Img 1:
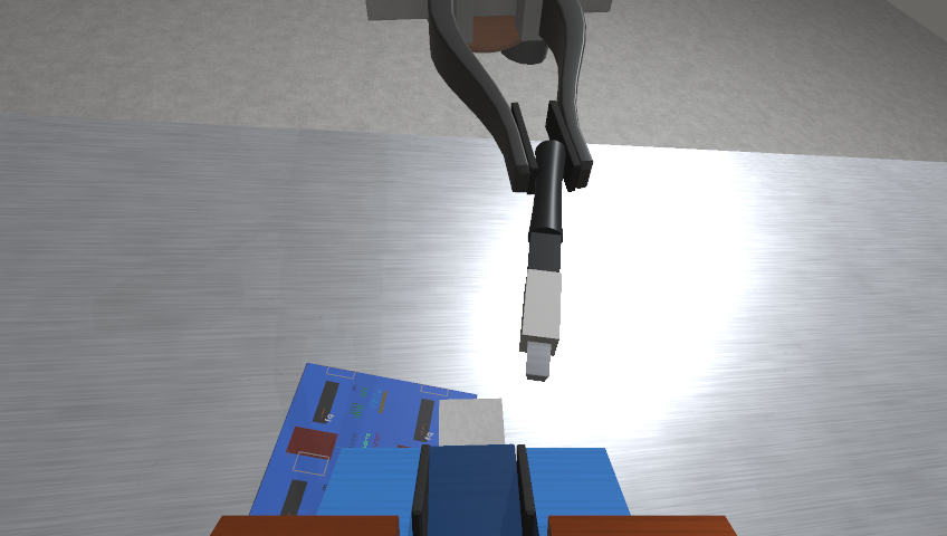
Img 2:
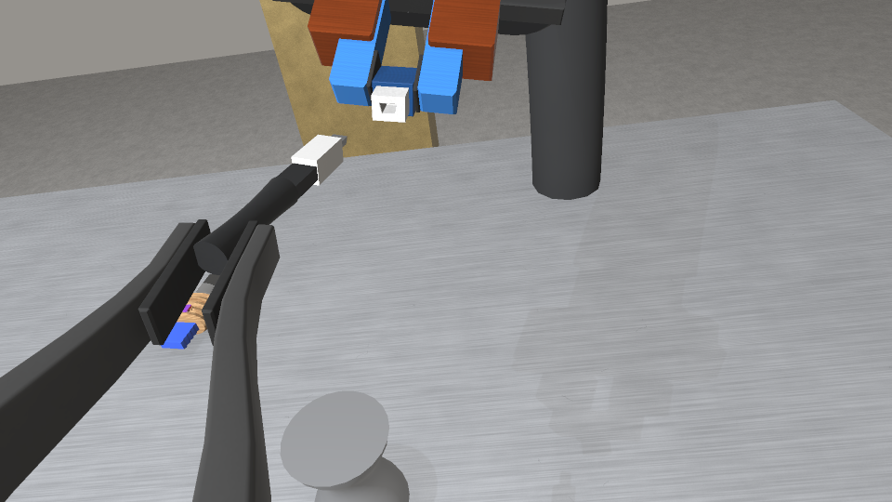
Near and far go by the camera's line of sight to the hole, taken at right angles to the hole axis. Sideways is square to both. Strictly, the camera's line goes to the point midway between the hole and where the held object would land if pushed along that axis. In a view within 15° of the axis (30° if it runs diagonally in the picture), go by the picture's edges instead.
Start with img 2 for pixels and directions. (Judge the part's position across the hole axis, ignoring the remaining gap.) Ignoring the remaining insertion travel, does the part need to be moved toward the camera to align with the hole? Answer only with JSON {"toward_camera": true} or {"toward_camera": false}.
{"toward_camera": true}

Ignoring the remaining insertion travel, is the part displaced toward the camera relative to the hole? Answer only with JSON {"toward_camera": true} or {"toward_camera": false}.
{"toward_camera": false}

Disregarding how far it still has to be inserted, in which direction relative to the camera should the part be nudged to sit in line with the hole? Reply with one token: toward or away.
toward

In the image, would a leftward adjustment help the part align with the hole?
No

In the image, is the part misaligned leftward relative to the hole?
Yes

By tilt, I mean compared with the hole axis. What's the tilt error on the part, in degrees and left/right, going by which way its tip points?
9° right

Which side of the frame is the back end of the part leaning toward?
Left
